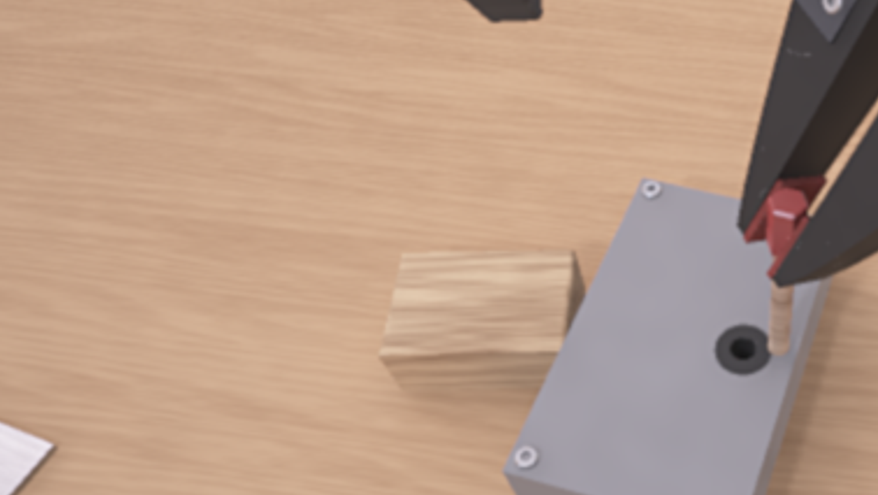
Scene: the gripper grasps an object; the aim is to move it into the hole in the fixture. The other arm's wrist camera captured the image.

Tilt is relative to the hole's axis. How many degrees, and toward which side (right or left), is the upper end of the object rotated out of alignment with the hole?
2° to the right
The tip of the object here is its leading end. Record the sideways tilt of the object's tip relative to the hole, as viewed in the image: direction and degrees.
Left, 2°
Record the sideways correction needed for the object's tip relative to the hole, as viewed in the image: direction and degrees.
Right, 2°
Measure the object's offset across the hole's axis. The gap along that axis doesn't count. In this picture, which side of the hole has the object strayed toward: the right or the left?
It has strayed toward the right.
